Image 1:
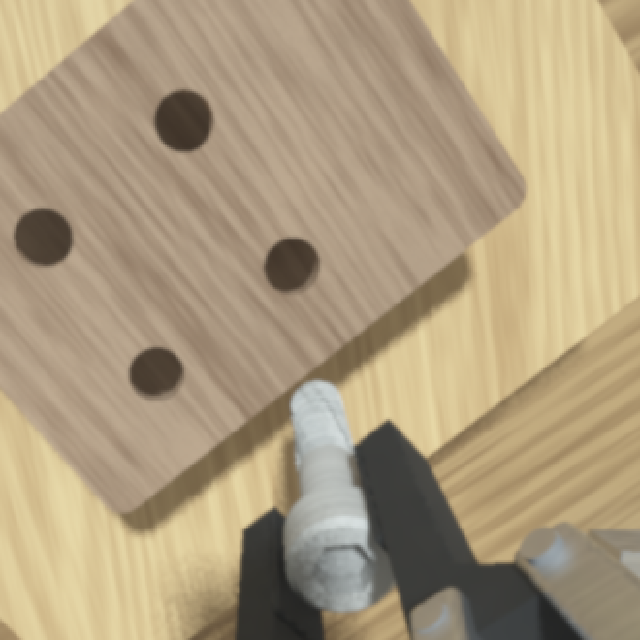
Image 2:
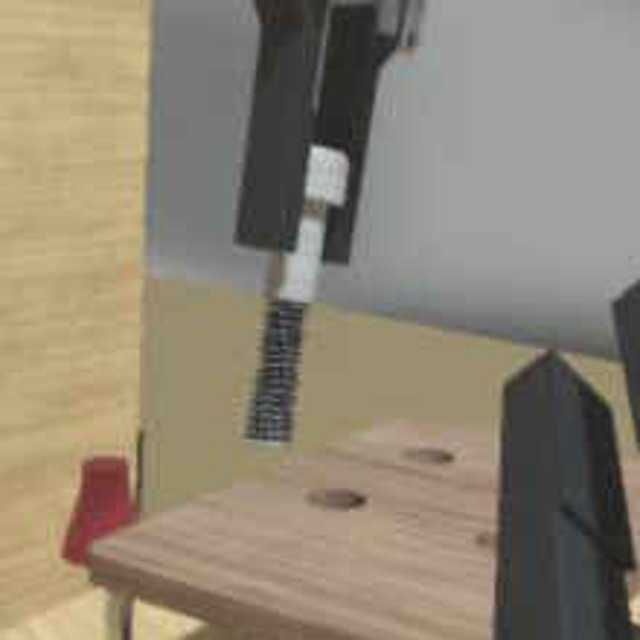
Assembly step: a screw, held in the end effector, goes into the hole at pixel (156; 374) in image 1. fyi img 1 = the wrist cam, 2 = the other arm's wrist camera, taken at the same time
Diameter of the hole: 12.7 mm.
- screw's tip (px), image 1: (316, 403)
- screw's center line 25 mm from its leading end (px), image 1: (324, 452)
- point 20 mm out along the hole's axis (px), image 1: (161, 394)
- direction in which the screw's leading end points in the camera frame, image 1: [0.06, -0.41, 0.91]
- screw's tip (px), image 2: (267, 444)
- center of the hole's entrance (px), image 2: (427, 456)
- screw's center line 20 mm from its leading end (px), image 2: (280, 356)
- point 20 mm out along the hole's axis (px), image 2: (433, 371)
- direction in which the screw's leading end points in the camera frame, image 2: [-0.14, 0.99, -0.07]
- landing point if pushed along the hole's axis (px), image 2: (266, 456)
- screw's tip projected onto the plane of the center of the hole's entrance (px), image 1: (313, 401)
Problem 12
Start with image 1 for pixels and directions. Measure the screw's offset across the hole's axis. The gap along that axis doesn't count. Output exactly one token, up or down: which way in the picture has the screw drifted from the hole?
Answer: down
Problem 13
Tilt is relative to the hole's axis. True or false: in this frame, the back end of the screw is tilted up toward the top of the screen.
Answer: False
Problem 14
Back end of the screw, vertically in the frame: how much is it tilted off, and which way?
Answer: 10°, down
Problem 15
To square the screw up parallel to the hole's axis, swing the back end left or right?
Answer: right
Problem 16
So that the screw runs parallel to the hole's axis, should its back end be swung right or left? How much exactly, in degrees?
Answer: 9° right
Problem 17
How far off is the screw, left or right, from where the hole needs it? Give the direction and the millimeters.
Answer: 37 mm right
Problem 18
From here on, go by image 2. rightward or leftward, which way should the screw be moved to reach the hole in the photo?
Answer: rightward
